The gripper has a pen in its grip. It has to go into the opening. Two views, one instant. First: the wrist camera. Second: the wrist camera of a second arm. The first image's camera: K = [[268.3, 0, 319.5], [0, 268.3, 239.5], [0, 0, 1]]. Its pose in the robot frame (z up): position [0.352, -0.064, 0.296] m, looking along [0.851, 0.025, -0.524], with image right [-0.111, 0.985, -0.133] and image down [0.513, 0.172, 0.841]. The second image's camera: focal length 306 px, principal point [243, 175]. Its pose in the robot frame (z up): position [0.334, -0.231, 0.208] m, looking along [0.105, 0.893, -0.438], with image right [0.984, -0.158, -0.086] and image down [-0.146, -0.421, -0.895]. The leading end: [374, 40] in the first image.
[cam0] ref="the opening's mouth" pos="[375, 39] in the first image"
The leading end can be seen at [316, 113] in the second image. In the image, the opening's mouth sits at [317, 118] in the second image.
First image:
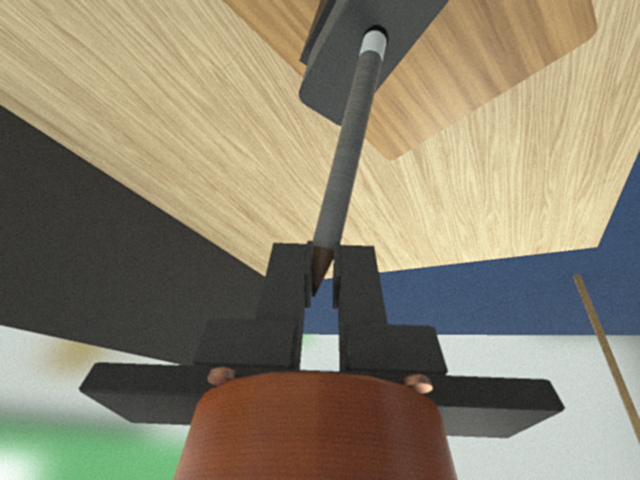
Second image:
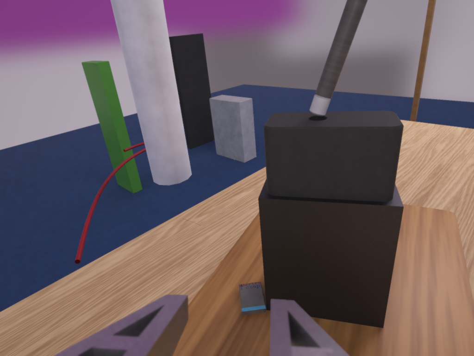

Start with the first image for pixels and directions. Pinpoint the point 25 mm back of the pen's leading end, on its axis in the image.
[364, 86]
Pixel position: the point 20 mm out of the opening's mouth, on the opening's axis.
[374, 61]
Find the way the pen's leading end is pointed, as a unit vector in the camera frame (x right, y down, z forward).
[0.23, -0.94, 0.24]
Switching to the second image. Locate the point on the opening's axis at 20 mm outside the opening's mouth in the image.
[318, 85]
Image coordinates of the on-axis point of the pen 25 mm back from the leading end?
[331, 73]
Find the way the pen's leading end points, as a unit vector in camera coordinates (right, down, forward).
[-0.23, 0.86, 0.45]
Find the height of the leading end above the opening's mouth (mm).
3 mm
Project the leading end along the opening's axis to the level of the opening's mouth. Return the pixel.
[316, 118]
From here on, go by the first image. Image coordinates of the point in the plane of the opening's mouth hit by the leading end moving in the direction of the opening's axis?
[375, 38]
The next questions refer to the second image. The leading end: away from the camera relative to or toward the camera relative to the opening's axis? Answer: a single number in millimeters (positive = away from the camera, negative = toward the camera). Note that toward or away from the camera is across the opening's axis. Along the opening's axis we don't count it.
-1
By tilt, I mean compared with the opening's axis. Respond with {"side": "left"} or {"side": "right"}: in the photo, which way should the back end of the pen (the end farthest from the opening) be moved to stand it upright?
{"side": "left"}
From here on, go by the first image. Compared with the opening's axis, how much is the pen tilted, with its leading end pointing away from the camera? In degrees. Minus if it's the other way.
-17
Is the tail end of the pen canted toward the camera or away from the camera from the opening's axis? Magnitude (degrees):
away, 17°
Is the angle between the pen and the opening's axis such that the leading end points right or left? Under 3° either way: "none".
right
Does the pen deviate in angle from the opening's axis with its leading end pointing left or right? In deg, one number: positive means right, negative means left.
8
